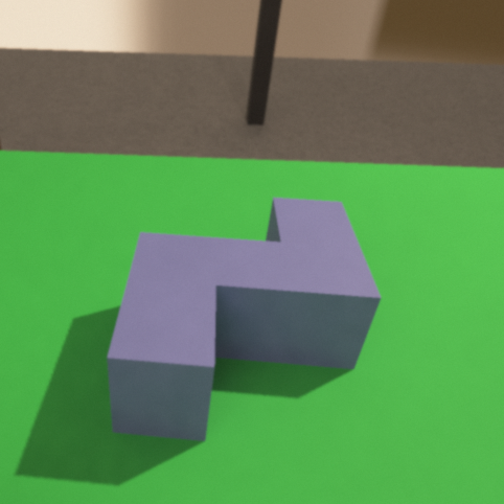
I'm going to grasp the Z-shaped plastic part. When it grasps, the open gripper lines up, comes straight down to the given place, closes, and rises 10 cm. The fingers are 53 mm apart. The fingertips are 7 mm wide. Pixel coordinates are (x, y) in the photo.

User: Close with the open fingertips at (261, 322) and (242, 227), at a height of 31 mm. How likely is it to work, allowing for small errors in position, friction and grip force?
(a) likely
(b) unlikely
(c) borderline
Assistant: c
